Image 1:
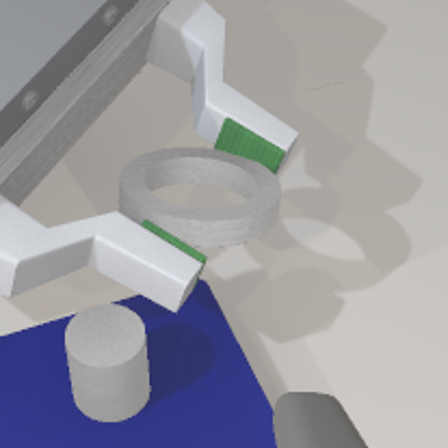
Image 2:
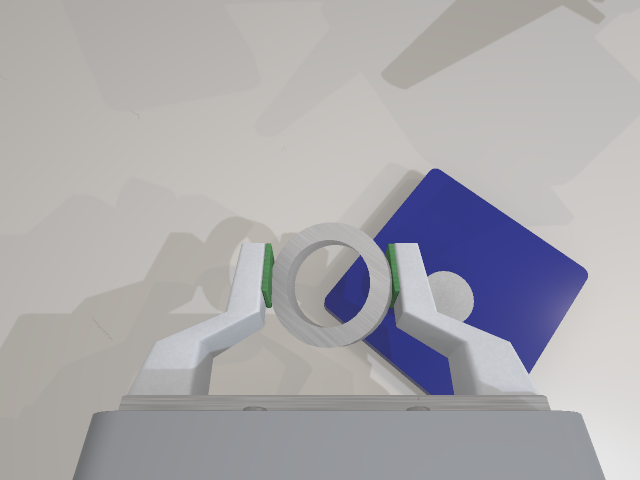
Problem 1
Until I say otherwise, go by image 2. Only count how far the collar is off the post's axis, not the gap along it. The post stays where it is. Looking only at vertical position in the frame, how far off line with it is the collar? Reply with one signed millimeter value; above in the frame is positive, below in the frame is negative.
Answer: +2.7 mm
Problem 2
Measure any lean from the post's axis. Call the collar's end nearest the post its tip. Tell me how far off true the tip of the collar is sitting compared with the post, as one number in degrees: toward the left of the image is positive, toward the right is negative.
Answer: -19°
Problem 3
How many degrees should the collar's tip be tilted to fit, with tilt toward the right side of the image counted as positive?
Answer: -19°
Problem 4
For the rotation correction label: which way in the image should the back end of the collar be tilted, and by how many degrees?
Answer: Right, 19°
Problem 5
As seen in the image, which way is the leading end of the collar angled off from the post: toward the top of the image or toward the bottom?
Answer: top
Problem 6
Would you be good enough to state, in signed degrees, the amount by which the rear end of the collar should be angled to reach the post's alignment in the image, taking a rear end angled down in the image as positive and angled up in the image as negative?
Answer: -4°
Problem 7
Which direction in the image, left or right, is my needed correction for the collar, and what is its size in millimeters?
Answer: Right, 38.6 mm
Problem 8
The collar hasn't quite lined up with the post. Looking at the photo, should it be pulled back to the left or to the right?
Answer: It should be pulled back to the right.
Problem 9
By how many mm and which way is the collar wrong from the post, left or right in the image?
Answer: 38.6 mm left
